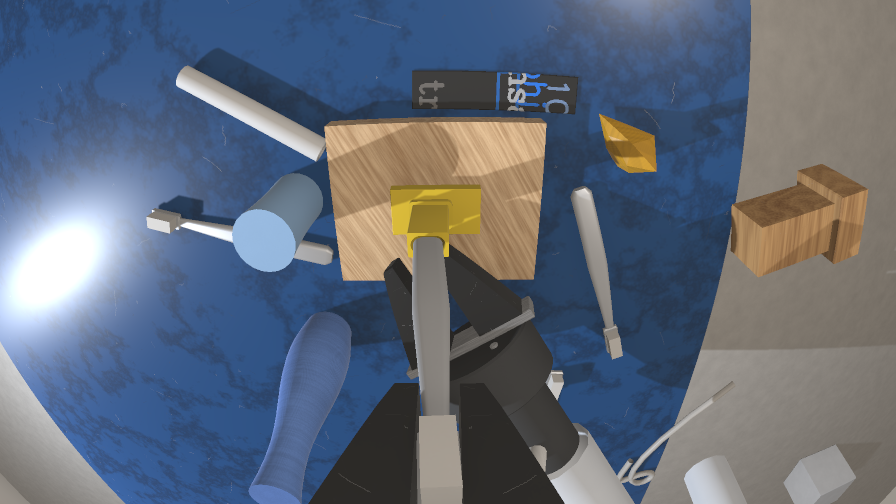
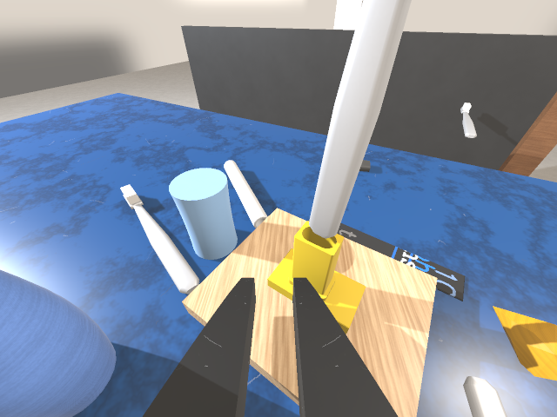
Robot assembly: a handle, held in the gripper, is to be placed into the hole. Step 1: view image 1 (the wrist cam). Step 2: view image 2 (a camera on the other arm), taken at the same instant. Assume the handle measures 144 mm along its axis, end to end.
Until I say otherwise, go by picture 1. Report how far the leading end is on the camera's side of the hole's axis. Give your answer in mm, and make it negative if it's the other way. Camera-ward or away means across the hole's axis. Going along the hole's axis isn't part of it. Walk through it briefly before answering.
Picture 1: leading end at (427, 240), hole at (428, 245)
Picture 2: leading end at (321, 232), hole at (319, 236)
Let g be the gap along the axis, d the offset away from picture 1's camera, and s the offset to the right in picture 1
s ≈ -0.4 mm
In picture 1 it looks -2.1 mm out along the axis: 0.46 g + 0.89 d = -2.1
In picture 2 it looks 2.1 mm out along the axis: 0.67 g - 0.67 d - 0.31 s = 2.1
Solving: g = 0.4 mm, d = -2.6 mm
Answer: 2.6

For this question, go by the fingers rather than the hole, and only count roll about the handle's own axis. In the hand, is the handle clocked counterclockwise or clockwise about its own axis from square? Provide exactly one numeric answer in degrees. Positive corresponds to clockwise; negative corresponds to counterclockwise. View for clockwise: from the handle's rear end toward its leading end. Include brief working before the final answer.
Across its leading end, its midline runs from (419, 241) to (436, 240)
Square in the fingers, that would run from (419, 241) to (436, 240)
So it's rolled about 0°
Answer: 0

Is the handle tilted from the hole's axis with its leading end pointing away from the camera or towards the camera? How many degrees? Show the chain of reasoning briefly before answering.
Leading end at (427, 240)
50 mm back along its center line: (430, 296)
If it were straight, that would be at (422, 298)
The difference has a component of 2.5 px towards the camera
At about 2.11 px/mm, that's 2.5 / 2.11 = 1.2 mm
Its rear end leans asin(1.2 / 50) = 1° that way, so its leading end points away from the camera
Answer: away, 1°

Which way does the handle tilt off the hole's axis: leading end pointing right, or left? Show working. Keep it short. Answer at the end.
Leading end at (427, 240)
50 mm back along its center line: (430, 296)
If it were straight, that would be at (422, 298)
The difference has a component of 7.5 px right
At about 2.57 px/mm, that's 7.5 / 2.57 = 2.9 mm
Its rear end leans asin(2.9 / 50) = 3° that way, so its leading end points left
Answer: left

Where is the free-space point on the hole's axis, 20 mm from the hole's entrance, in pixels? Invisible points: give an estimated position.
(426, 265)

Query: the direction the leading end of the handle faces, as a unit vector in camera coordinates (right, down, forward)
[-0.06, -0.46, 0.89]

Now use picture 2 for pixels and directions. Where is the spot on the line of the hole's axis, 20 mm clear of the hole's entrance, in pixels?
(324, 205)

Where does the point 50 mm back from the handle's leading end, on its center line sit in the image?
(348, 135)

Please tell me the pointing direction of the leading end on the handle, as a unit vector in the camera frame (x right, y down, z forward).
[-0.06, 0.74, 0.68]

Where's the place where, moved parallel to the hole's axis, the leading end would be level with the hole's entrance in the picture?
(321, 233)

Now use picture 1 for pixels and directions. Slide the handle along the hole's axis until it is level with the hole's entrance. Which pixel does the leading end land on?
(427, 240)
